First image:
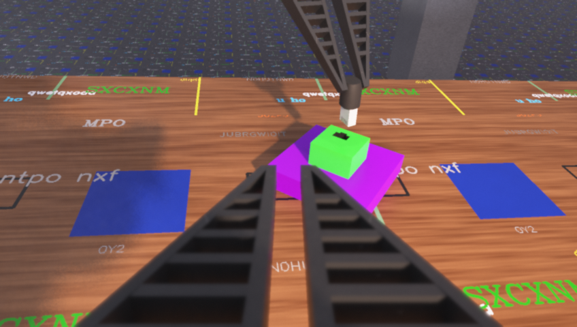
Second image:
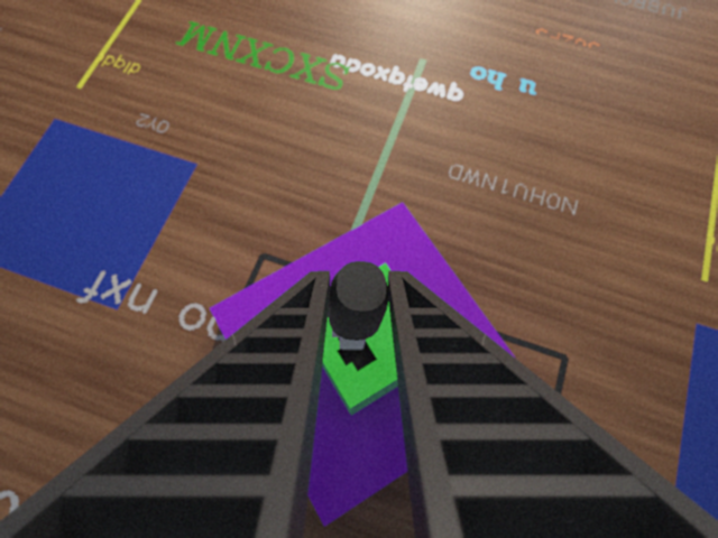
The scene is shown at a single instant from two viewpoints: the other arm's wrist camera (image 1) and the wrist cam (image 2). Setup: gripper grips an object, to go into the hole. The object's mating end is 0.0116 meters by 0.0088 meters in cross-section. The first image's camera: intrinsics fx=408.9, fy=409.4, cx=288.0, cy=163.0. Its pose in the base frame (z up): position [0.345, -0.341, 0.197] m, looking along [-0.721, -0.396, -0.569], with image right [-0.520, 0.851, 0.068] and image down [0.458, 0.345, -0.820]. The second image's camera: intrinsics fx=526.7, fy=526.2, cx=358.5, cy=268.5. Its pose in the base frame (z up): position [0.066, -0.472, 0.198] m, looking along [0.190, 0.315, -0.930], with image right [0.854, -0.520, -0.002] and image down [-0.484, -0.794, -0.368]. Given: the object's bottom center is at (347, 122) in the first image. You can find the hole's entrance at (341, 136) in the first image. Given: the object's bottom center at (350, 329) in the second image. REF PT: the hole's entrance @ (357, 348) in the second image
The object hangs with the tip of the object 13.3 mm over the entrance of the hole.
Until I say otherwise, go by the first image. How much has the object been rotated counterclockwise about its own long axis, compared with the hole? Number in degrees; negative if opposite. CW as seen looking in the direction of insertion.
-31
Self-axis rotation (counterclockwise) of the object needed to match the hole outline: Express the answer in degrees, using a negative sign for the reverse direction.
31
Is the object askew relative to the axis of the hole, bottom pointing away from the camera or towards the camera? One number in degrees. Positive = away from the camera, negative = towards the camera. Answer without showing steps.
5
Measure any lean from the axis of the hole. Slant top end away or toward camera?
away
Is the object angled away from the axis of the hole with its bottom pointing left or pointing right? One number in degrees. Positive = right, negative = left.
3
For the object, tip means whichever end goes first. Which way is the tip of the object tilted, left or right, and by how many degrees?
Right, 3 degrees
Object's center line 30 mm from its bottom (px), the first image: (351, 86)
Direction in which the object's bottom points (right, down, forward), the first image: [-0.01, 0.78, 0.63]
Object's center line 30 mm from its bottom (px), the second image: (359, 292)
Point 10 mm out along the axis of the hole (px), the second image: (357, 341)
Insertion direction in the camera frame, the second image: [0.00, 0.37, 0.93]
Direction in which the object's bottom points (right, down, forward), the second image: [-0.08, 0.40, 0.91]
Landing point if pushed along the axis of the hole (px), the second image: (351, 340)
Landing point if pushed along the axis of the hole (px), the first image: (344, 137)
